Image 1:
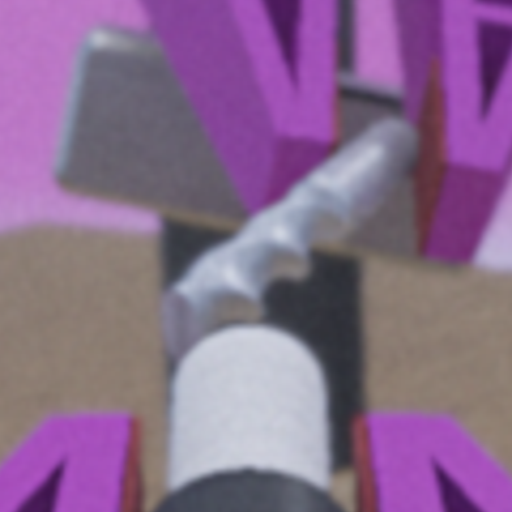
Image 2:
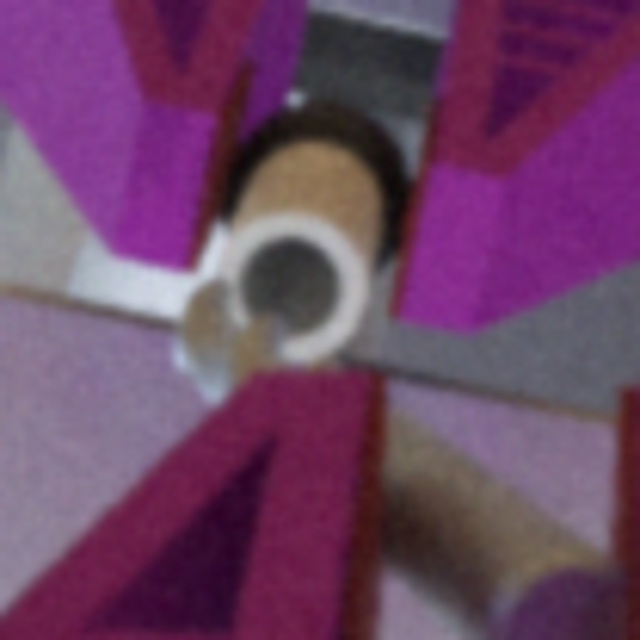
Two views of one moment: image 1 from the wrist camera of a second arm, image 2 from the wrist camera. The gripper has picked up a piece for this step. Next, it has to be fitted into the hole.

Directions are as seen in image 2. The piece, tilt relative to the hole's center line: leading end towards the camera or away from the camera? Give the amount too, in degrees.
12° away

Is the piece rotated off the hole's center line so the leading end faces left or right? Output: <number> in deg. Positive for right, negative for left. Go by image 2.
-13

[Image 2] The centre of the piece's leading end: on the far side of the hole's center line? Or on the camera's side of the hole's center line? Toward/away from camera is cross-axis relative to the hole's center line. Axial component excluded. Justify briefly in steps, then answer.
Leading end at [204, 323], hole at [289, 287]
Gap along the axis ≈ 5.6 mm
Pushed straight in, it lands at [215, 295]
Its miss has a component of 32.3 px away from the camera
Scale that way ≈ 18.35 px/mm
Offset = 32.3 / 18.35 = 1.8 mm
So: Far side
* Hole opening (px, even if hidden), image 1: [249, 395]
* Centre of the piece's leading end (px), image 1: [182, 332]
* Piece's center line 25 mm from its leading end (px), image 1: [284, 243]
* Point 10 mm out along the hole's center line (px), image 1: [249, 320]
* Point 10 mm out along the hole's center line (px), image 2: [273, 339]
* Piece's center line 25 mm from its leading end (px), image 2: [303, 407]
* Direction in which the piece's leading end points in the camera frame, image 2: [-0.26, -0.09, 0.96]
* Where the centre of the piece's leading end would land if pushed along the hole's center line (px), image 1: [179, 374]
